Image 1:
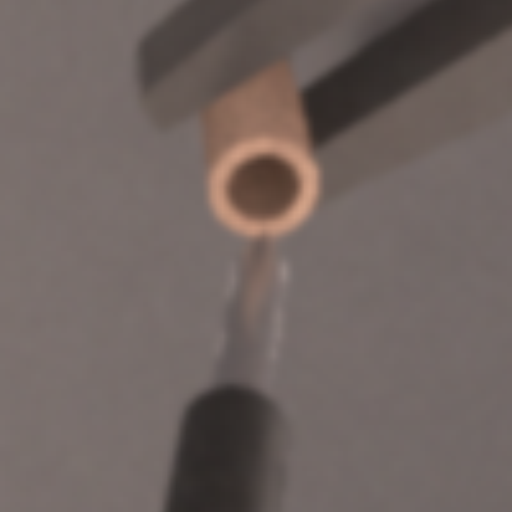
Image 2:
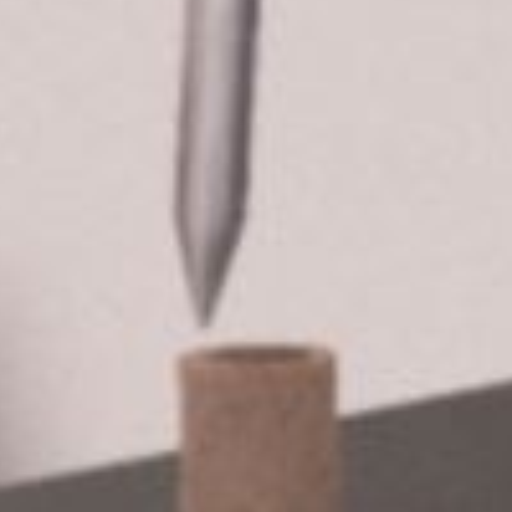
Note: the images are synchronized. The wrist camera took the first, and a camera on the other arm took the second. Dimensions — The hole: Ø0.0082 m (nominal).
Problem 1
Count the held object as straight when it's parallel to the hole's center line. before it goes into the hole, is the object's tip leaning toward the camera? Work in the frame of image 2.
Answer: yes
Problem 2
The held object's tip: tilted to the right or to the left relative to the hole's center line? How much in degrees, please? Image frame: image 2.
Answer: left, 5°
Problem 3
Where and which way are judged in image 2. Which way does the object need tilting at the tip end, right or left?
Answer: Right
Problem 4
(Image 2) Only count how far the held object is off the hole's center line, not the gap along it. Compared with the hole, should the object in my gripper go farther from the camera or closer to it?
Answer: It should go closer to the camera.
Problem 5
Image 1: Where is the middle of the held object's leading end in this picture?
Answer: (265, 232)
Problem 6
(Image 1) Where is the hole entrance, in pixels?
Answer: (263, 188)
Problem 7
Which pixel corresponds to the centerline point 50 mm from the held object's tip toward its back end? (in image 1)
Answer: (224, 495)
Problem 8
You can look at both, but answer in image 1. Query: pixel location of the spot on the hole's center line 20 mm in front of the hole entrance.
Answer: (279, 279)
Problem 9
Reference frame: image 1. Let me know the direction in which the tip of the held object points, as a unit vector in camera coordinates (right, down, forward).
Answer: [0.14, -0.56, 0.82]
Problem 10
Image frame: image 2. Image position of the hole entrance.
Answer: (257, 355)
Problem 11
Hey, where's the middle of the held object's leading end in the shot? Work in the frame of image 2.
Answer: (202, 330)
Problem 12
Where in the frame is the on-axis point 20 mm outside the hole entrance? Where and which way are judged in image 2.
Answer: (249, 75)
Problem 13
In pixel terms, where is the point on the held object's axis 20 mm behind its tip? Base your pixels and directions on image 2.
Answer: (219, 56)
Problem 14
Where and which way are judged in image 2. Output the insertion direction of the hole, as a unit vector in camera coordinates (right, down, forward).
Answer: [0.03, 0.98, 0.20]
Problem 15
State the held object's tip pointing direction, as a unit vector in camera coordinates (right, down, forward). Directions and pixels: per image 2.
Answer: [-0.06, 0.99, 0.08]
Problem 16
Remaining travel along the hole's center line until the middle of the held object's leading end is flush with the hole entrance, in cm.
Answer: 0.2 cm
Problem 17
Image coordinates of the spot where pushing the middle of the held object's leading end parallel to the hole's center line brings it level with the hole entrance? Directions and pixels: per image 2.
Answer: (203, 351)
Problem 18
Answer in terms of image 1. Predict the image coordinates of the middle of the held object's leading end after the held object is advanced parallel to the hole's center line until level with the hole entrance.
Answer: (264, 225)
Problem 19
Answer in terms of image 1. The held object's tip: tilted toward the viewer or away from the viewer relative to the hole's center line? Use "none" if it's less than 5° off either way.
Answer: none
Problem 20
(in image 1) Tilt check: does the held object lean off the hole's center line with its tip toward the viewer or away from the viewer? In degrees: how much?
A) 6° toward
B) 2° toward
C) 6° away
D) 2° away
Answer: D
